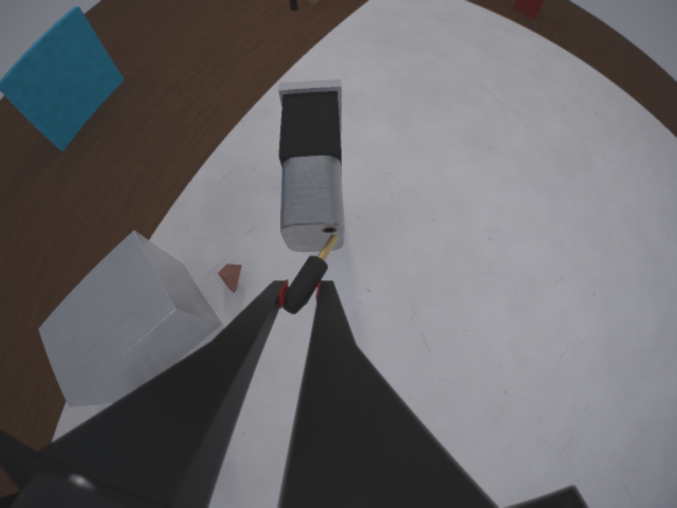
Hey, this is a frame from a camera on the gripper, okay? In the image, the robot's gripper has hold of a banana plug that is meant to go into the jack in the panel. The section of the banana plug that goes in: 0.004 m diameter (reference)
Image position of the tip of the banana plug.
[334, 236]

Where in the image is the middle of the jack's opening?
[329, 230]

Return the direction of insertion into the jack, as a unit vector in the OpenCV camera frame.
[-0.05, -0.95, 0.31]

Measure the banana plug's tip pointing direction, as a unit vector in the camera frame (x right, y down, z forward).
[0.42, -0.71, 0.57]

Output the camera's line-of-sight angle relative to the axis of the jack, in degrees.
67.5°

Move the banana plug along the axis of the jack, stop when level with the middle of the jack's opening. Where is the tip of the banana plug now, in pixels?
[334, 232]

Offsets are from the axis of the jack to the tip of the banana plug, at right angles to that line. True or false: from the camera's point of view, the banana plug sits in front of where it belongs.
False

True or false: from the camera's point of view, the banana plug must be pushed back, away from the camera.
False

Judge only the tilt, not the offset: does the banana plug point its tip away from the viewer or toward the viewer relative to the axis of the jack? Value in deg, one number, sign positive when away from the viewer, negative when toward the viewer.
21.1

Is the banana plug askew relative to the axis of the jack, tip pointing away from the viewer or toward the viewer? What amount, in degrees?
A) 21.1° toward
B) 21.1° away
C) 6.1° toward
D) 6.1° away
B

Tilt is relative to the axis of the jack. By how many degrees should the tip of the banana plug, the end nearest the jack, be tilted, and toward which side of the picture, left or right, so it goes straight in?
27.3° to the left
